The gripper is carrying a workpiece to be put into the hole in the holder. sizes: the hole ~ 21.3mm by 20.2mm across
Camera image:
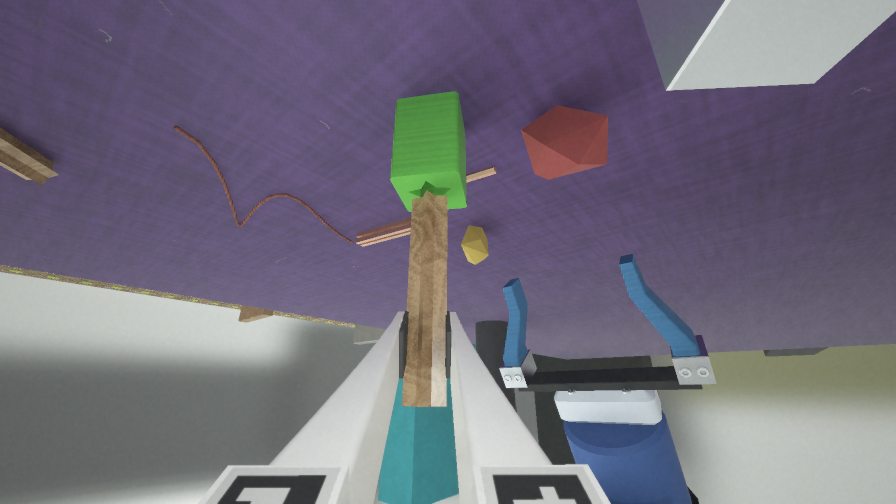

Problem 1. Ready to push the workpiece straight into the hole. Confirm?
Yes. It's lined up and straight, so push it straight in.
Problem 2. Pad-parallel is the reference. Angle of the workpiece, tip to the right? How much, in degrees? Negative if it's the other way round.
0
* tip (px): (430, 200)
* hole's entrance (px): (431, 193)
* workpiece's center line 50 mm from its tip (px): (428, 303)
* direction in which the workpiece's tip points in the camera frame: [0.00, -0.93, 0.37]
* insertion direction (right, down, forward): [0.01, -0.93, 0.37]
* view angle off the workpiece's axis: 59°
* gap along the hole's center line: 4 mm
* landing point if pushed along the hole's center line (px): (431, 193)
